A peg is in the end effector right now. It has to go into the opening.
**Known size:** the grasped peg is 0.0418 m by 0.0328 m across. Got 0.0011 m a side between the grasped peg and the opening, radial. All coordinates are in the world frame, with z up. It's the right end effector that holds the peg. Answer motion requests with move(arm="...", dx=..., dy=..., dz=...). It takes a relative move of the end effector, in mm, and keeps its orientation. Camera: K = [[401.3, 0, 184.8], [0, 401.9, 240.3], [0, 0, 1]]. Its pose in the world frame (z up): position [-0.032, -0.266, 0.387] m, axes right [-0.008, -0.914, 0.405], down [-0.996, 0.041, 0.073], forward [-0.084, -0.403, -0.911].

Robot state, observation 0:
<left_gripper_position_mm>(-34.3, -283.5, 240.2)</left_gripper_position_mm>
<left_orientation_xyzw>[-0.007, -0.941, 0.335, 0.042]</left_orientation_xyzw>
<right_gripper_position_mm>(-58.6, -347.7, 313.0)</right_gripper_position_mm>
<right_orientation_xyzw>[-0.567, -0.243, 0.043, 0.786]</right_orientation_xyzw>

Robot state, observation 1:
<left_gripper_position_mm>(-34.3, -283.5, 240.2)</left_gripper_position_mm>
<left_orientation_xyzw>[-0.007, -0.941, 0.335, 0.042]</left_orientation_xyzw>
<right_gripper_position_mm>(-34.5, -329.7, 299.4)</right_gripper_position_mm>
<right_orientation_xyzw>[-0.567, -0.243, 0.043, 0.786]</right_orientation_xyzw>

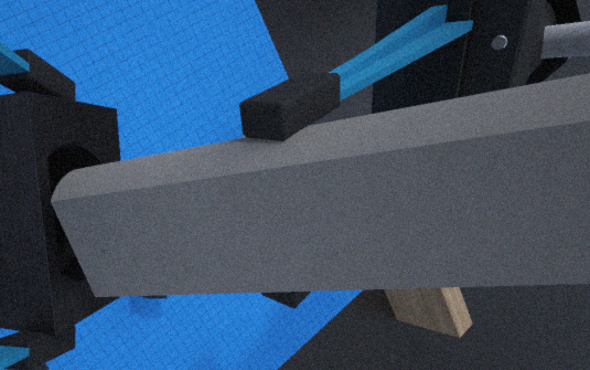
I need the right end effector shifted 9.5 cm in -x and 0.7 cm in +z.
move(arm="right", dx=-95.0, dy=0.0, dz=7.0)
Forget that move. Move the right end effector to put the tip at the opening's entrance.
move(arm="right", dx=6.5, dy=2.5, dz=-5.6)
